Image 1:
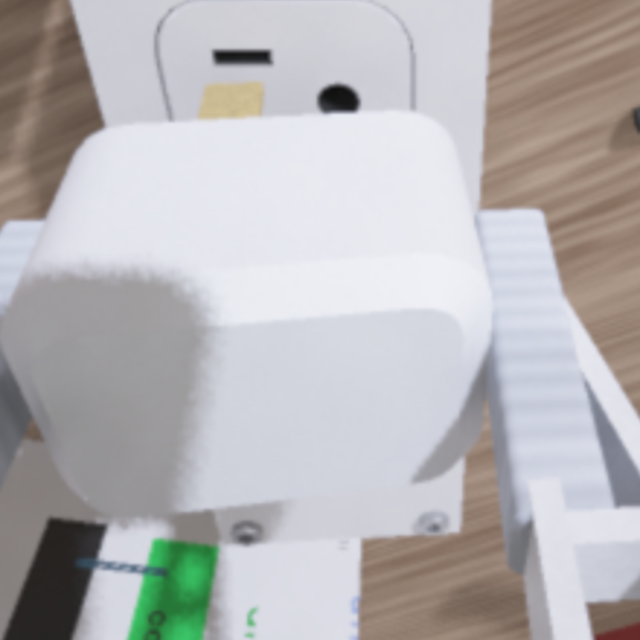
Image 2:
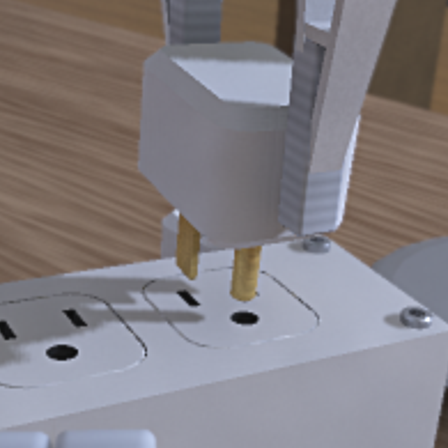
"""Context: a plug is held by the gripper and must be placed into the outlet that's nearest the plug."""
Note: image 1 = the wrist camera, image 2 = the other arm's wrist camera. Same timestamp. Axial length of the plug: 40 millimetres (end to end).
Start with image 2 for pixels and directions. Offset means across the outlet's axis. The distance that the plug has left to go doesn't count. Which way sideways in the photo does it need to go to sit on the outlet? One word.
right
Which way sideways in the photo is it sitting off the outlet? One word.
left
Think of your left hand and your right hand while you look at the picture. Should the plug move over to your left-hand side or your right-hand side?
It should move over to the right-hand side.
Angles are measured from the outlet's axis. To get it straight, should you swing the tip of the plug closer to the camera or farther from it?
closer
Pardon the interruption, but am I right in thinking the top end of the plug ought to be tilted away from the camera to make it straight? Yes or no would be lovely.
Yes
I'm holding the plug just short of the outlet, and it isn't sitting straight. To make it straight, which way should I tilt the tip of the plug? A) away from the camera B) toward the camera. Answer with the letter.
B
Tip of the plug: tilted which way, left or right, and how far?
2° to the left
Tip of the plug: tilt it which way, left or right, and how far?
2° to the right
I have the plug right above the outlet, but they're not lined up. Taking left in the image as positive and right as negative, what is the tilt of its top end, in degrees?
-2°
